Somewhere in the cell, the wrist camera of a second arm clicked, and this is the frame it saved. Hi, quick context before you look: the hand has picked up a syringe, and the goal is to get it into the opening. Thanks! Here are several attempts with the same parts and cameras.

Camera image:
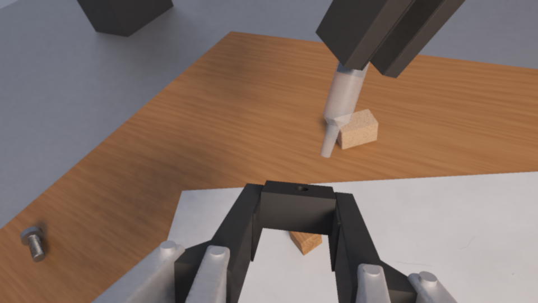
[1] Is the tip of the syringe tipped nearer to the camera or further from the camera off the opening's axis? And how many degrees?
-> 6° further
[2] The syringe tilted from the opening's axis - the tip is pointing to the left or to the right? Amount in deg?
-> 10° left
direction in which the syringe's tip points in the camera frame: [-0.22, 0.92, 0.33]
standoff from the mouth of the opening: 16.5 mm

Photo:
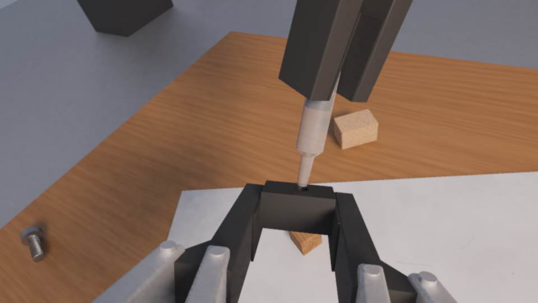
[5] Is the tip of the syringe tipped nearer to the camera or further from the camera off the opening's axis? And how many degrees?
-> 7° further
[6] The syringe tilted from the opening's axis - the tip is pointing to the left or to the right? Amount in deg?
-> 6° left
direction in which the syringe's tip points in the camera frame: [-0.15, 0.93, 0.33]
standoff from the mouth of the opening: 2.1 mm

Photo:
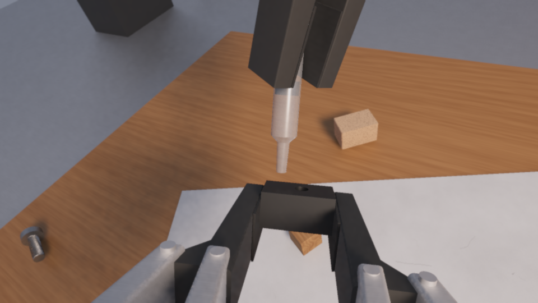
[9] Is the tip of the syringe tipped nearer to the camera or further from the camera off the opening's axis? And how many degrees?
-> 0°
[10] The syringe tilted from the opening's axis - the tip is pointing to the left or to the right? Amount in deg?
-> 0°
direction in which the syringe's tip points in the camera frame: [-0.06, 0.98, 0.20]
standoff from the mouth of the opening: 5.8 mm

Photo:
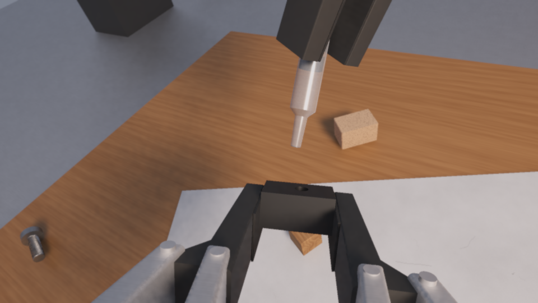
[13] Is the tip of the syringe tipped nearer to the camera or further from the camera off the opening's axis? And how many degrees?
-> 5° nearer
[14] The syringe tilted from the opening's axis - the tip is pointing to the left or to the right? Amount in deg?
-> 6° left
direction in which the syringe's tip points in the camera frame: [-0.18, 0.98, 0.13]
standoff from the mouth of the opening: 17.7 mm

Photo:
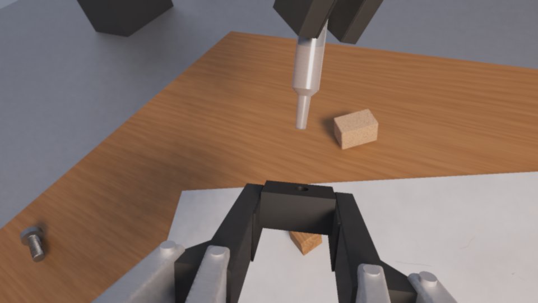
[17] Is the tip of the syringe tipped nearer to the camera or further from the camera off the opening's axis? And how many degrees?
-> 1° nearer
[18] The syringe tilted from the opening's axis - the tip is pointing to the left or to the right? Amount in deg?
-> 2° left
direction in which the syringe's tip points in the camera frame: [-0.10, 0.98, 0.19]
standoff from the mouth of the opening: 27.0 mm

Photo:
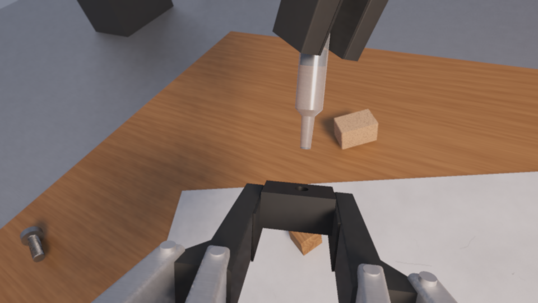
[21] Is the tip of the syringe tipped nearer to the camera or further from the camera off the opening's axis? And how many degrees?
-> 0°
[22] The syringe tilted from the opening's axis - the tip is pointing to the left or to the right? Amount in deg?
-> 0°
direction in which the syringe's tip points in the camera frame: [-0.06, 0.98, 0.20]
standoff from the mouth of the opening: 18.7 mm

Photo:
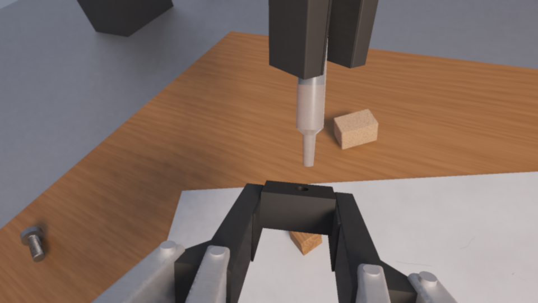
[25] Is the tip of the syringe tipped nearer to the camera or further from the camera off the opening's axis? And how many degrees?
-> 4° further
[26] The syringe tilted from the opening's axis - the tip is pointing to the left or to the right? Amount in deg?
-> 3° right
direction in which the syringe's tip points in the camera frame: [0.00, 0.96, 0.27]
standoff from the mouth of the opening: 11.1 mm
